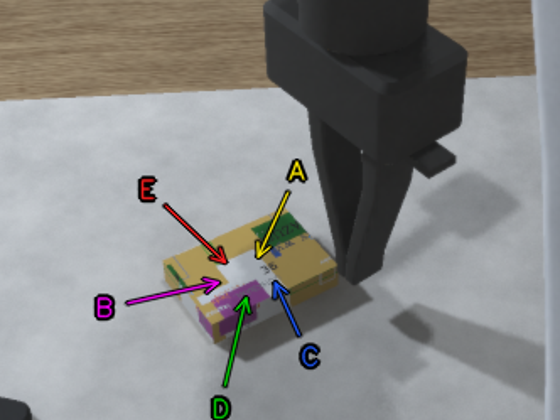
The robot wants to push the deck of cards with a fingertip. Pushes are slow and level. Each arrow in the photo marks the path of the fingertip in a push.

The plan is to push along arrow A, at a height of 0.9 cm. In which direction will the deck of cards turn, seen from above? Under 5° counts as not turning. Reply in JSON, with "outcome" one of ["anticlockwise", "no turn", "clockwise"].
{"outcome": "clockwise"}
